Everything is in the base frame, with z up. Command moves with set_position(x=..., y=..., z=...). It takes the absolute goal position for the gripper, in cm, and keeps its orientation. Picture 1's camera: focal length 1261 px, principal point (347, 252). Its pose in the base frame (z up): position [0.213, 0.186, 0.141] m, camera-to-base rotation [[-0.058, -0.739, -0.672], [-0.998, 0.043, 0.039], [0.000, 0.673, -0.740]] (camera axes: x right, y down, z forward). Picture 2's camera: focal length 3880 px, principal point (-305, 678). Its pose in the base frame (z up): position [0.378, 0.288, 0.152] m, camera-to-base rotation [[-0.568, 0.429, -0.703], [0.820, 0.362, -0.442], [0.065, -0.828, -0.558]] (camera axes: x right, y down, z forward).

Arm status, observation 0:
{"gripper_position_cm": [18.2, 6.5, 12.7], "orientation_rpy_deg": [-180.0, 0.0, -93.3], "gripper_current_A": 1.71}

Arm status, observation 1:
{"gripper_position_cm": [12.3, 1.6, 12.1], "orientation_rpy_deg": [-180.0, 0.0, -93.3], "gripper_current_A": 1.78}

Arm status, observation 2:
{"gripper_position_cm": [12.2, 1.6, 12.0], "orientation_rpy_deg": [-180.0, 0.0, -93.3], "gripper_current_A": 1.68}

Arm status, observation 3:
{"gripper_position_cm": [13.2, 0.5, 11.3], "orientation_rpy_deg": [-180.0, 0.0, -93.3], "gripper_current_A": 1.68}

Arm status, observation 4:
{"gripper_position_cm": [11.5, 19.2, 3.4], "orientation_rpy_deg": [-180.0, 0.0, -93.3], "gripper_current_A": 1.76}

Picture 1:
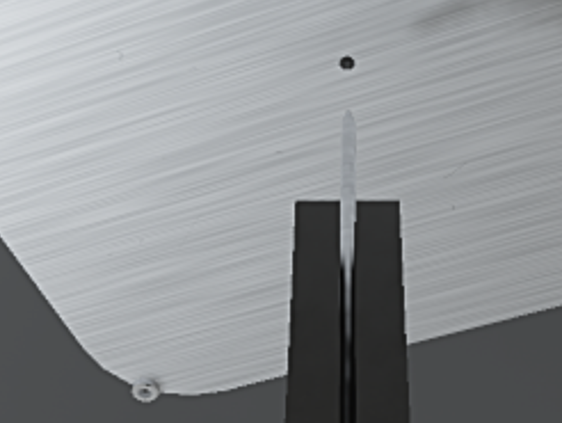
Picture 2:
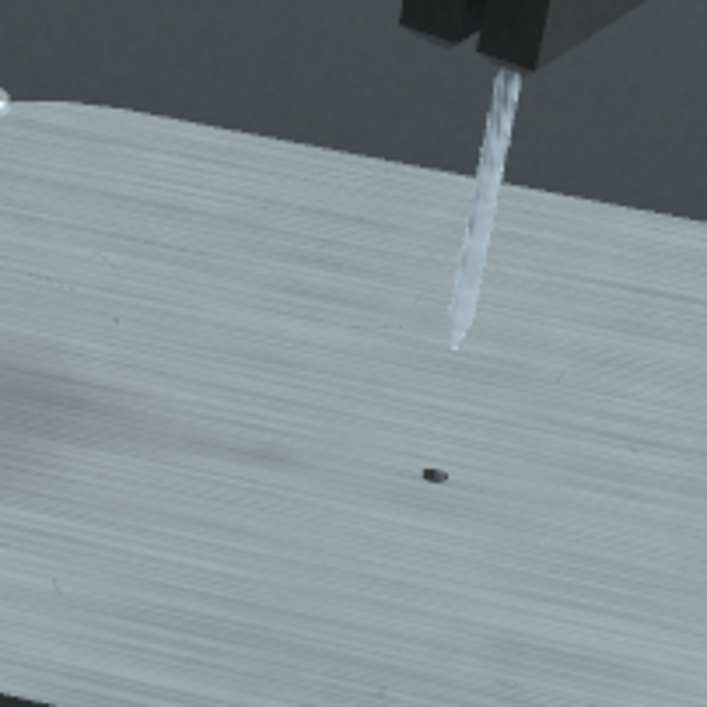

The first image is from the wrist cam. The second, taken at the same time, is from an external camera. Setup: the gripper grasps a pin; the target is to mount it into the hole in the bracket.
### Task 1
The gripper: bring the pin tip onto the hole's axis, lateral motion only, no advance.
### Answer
set_position(x=11.4, y=19.2, z=3.4)
